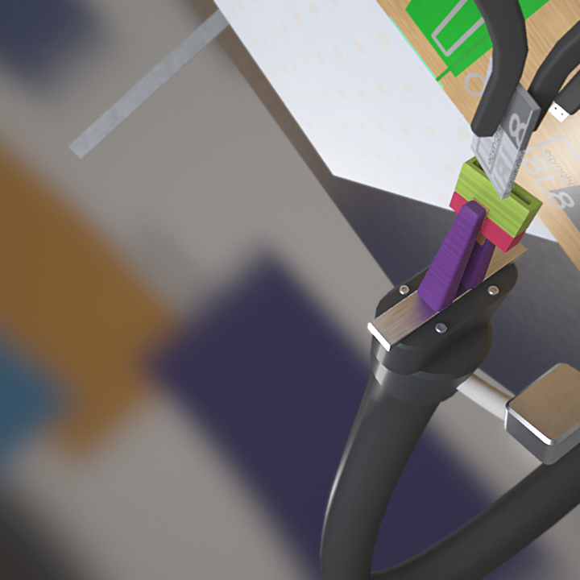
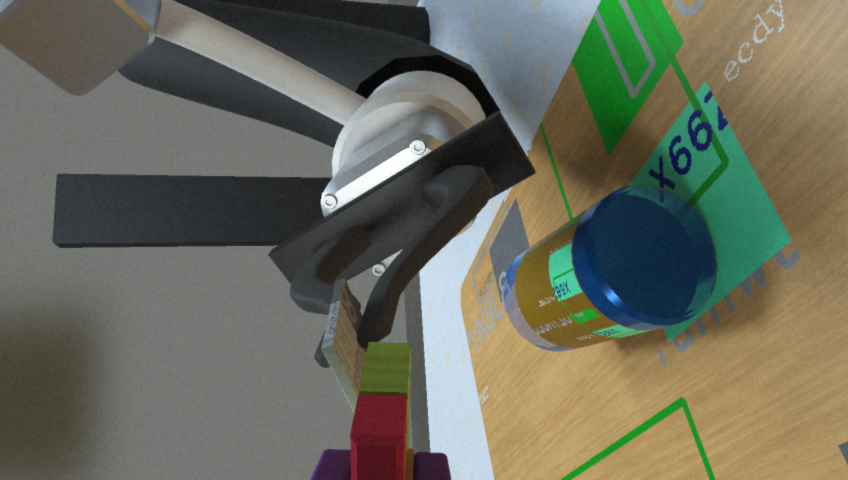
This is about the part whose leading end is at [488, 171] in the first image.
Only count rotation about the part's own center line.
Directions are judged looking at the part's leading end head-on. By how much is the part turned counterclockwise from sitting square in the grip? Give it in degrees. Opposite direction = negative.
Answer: -11.1

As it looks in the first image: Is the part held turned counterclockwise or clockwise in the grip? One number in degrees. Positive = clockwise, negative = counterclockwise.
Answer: -11.1

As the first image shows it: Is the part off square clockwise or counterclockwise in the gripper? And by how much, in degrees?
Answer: 11.1° counterclockwise

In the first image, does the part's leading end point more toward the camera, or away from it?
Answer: away

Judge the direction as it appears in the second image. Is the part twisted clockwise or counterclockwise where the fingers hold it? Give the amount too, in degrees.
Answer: 11.1° clockwise
